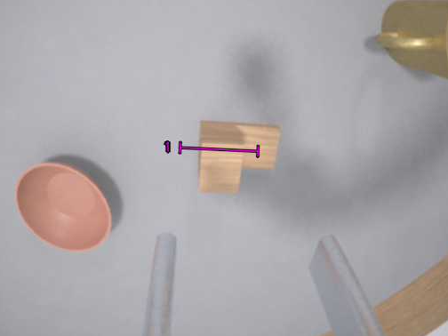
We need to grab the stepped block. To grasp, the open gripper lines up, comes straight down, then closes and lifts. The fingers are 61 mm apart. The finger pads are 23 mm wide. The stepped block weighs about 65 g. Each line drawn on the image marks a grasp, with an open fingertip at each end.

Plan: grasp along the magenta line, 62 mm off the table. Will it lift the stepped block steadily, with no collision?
No.
